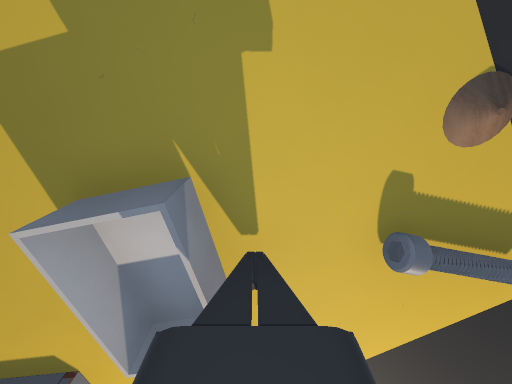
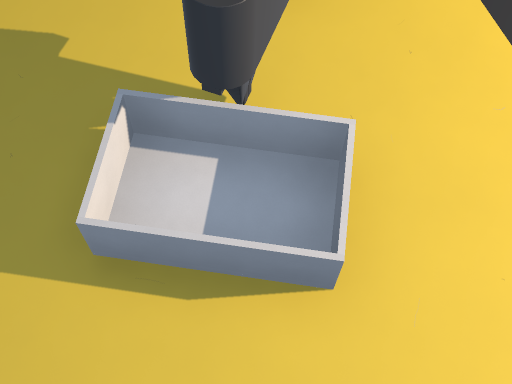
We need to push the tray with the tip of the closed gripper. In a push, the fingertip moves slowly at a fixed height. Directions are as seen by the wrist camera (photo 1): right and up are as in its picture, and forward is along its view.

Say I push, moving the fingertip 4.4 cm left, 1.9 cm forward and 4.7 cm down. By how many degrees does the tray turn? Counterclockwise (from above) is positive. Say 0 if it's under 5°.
-27

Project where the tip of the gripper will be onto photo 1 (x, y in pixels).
[208, 298]

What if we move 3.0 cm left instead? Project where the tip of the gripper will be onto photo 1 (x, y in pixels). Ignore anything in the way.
[219, 254]

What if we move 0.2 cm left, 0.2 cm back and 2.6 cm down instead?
[252, 287]
